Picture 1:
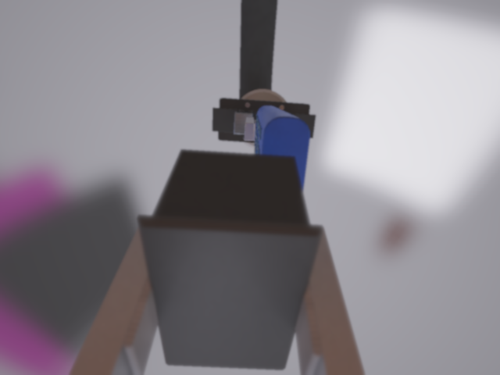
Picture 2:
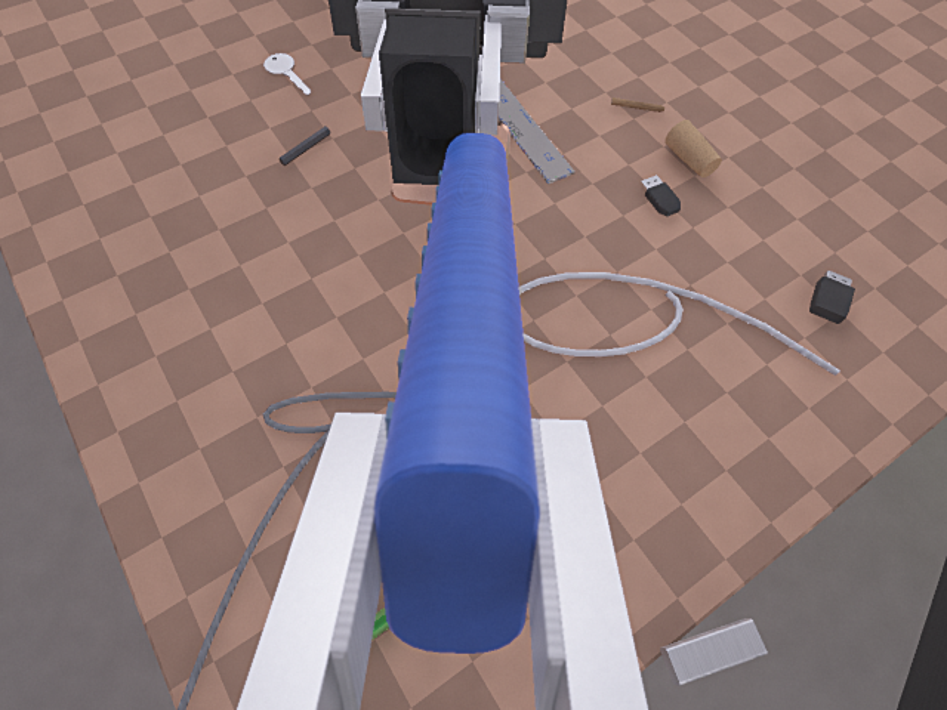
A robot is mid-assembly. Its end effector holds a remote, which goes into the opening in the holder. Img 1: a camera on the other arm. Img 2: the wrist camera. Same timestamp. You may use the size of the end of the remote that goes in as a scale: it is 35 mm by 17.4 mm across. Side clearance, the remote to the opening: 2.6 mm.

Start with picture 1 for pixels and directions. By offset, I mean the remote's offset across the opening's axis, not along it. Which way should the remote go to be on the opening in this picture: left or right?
left
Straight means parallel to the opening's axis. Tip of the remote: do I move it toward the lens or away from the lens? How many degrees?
Away from the lens, 17°
